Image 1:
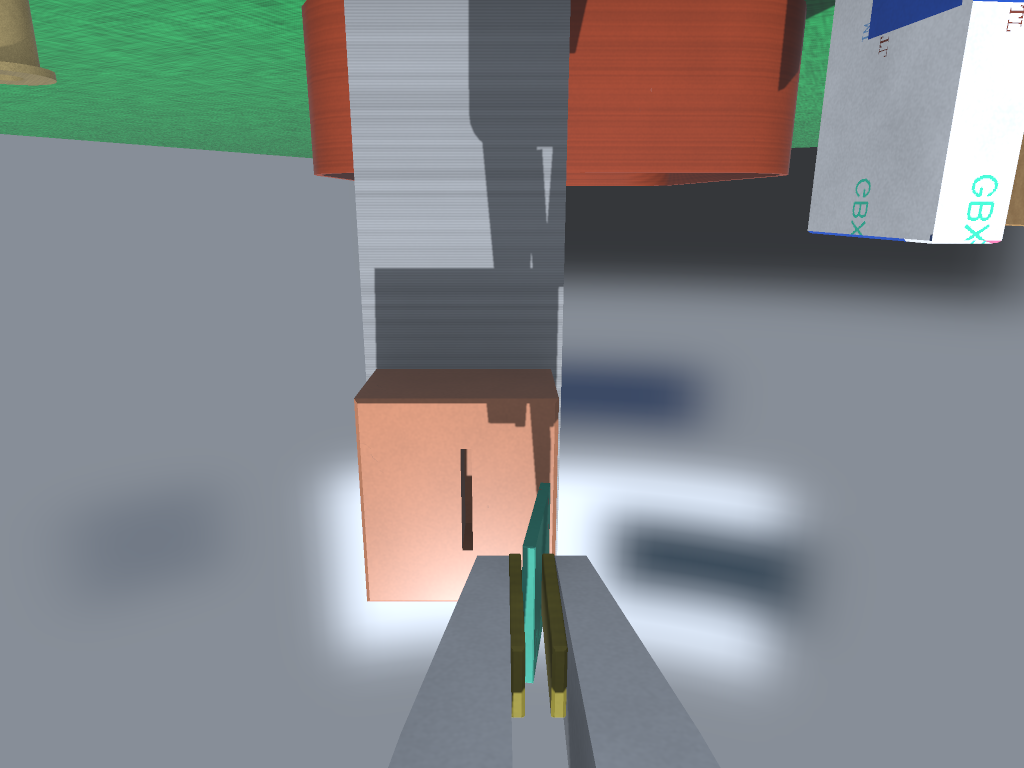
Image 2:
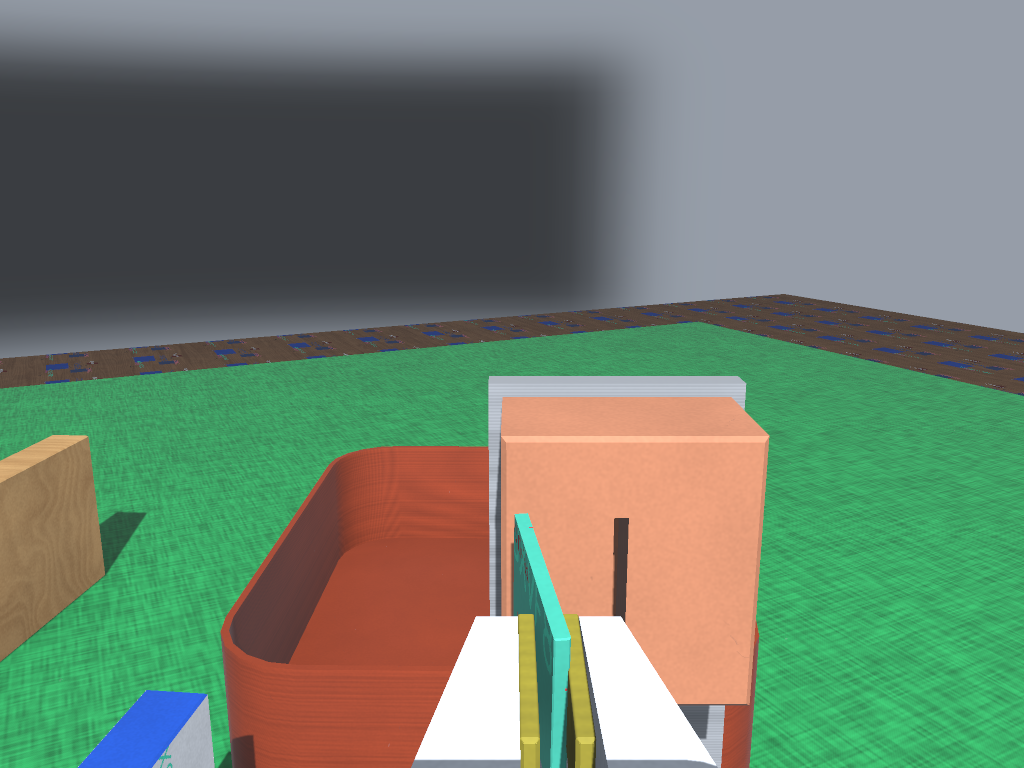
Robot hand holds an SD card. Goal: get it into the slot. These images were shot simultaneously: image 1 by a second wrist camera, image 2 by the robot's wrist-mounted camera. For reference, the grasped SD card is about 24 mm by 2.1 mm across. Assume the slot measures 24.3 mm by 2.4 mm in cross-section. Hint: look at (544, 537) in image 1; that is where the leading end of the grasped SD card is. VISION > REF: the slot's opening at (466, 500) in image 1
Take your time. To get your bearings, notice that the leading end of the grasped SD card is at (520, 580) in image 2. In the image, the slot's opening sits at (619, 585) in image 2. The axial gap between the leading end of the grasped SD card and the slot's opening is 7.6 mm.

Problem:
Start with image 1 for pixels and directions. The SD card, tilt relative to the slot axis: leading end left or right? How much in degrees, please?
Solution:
Right, 8 degrees
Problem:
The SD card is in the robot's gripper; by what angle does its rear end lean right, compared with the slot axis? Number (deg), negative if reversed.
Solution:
-8
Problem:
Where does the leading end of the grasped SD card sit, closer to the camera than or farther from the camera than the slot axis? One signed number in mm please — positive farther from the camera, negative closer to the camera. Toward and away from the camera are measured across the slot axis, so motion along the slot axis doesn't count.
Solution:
5
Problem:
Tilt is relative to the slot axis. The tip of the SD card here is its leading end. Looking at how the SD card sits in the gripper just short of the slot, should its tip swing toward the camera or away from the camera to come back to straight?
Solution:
Its tip should swing 6° toward the camera.
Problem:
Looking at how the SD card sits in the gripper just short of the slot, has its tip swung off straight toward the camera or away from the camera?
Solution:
Its tip has swung 6° away from the camera.
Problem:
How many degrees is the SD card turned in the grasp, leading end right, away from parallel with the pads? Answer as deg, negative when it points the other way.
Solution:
8
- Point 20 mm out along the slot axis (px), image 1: (460, 547)
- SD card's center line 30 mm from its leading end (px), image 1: (529, 610)
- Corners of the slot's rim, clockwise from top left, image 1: (460, 449), (471, 449), (473, 550), (462, 550)
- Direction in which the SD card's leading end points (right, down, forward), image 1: [0.15, -0.17, 0.98]
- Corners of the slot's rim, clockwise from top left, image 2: (614, 518), (628, 518), (624, 650), (610, 650)
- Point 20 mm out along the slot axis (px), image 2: (636, 649)
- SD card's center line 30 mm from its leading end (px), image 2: (557, 710)
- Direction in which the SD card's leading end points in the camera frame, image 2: [-0.15, -0.33, 0.93]
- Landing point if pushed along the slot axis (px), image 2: (519, 560)
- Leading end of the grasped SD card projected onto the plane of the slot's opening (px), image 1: (542, 520)
